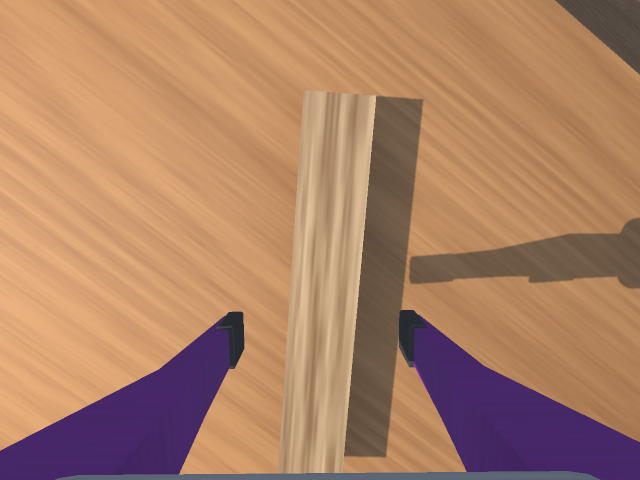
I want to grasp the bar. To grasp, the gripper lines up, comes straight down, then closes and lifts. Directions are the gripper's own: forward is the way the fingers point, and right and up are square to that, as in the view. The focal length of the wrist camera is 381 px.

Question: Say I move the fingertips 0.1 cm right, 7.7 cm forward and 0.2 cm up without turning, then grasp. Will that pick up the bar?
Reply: Yes.

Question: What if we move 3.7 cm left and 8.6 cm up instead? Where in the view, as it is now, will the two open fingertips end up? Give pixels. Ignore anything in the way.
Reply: (141, 117) and (306, 116)

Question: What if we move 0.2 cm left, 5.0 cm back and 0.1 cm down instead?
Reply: (202, 397) and (427, 395)

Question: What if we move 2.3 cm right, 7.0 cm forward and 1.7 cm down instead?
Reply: (307, 316) and (413, 315)

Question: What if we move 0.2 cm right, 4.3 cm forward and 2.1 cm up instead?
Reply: (262, 262) and (385, 261)

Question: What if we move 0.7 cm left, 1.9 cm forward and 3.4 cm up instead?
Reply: (234, 244) and (375, 243)

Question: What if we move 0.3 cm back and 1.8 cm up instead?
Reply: (240, 288) and (400, 287)

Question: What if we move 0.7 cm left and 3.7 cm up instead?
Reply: (223, 242) and (382, 241)
